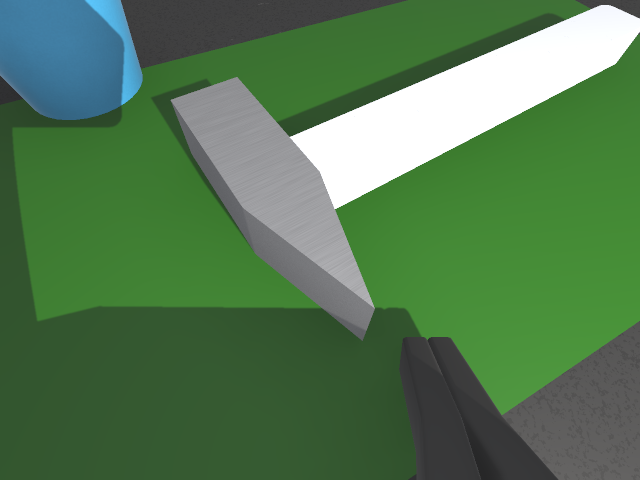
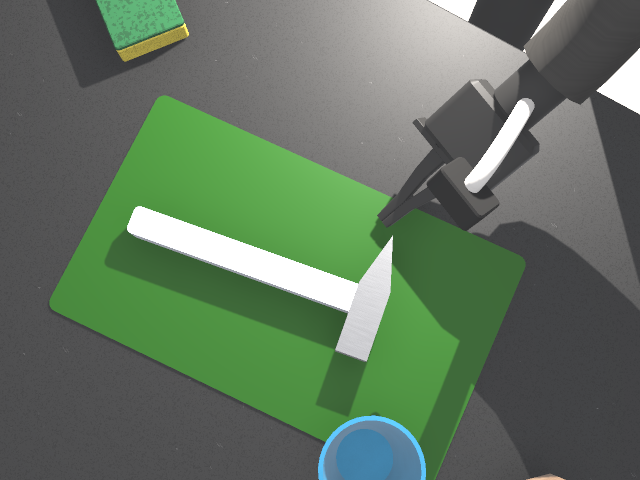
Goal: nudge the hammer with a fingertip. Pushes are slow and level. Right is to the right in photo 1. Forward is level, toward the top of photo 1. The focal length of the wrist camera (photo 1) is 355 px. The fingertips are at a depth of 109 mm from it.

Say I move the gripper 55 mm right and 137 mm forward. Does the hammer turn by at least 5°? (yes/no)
yes

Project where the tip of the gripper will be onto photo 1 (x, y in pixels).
(488, 85)

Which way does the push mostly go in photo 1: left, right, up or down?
up
